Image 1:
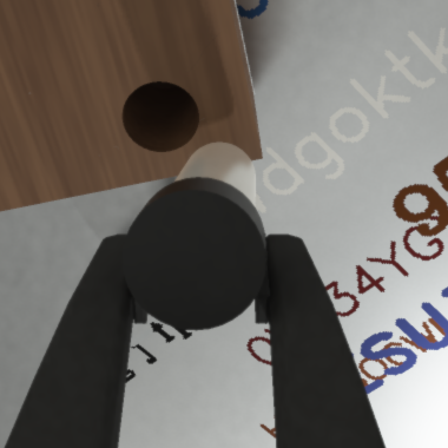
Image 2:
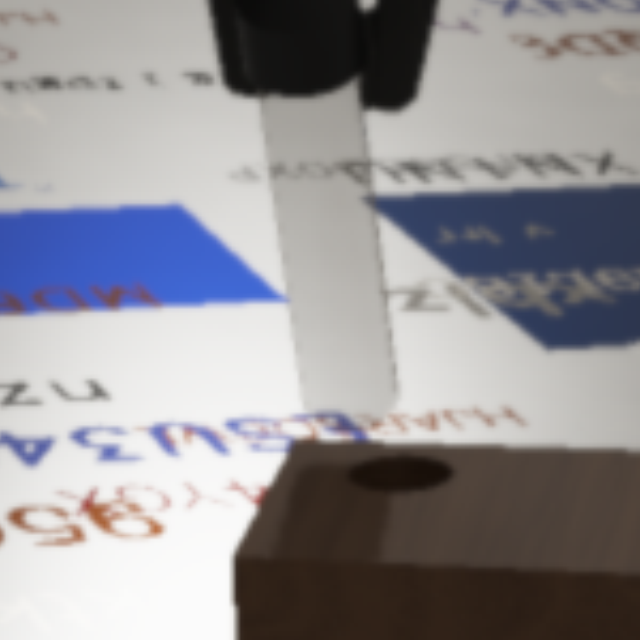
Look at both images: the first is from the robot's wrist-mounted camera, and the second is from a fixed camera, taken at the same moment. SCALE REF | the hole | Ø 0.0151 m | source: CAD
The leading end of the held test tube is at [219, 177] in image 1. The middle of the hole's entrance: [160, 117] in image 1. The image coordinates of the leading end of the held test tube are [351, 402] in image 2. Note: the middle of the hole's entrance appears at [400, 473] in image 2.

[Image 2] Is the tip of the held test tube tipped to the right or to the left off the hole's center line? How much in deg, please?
4° right
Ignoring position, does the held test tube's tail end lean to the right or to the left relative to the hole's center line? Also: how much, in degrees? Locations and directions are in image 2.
4° left
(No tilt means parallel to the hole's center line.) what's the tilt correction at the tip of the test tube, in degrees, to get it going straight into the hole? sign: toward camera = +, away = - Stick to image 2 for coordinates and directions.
+21°
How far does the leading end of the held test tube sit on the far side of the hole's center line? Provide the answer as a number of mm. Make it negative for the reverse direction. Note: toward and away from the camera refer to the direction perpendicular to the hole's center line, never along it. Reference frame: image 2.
13.8
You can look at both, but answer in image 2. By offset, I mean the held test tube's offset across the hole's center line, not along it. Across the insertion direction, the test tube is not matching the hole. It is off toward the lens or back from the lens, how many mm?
Back from the lens, 13.8 mm.
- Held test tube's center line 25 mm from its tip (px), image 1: [213, 197]
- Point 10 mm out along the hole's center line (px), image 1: [159, 140]
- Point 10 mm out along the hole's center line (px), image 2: [398, 407]
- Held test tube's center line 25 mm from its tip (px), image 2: [333, 268]
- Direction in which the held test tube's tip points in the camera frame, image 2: [0.16, 0.79, 0.59]
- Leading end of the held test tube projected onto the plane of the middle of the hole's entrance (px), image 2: [352, 441]
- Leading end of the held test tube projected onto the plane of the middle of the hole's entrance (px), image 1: [219, 163]
